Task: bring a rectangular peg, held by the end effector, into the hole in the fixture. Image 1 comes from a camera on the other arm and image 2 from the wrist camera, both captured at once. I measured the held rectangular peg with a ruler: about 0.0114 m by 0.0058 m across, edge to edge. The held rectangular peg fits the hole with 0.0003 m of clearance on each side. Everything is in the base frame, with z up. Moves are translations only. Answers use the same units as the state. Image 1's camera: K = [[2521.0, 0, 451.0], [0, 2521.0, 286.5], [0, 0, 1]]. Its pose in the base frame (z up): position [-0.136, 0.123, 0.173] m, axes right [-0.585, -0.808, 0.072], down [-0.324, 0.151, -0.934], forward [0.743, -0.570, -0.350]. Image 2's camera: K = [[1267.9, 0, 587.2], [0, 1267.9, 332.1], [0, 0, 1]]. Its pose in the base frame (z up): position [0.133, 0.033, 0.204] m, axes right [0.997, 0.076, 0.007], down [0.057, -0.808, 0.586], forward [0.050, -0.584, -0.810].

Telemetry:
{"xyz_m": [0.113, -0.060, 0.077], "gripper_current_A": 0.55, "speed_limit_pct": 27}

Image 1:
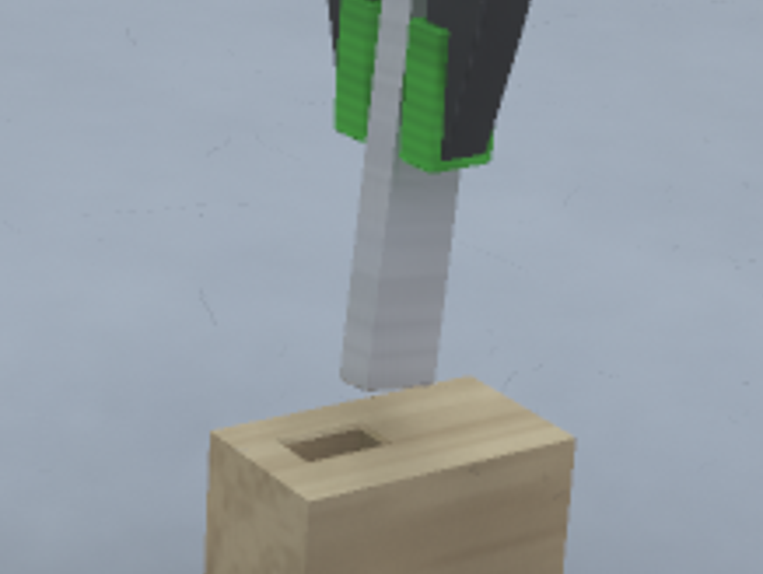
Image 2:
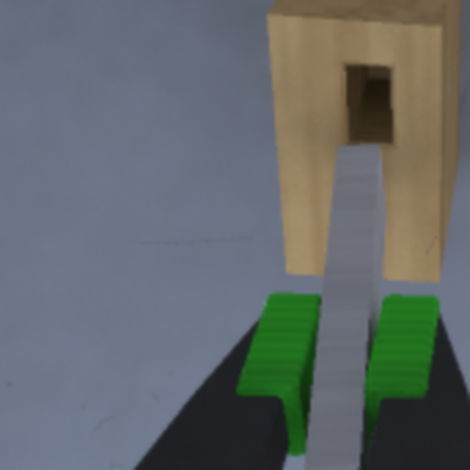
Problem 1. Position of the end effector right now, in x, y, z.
[0.113, -0.060, 0.077]
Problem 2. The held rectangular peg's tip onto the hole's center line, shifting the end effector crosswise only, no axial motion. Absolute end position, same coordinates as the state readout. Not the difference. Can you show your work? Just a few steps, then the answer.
Now at [0.113, -0.060, 0.077]
Move by [0.000, 0.007, 0.000]
x: 0.113 + 0.000 = 0.113
y: -0.060 + 0.007 = -0.053
z: 0.077 + 0.000 = 0.077
Final answer: [0.113, -0.053, 0.077]
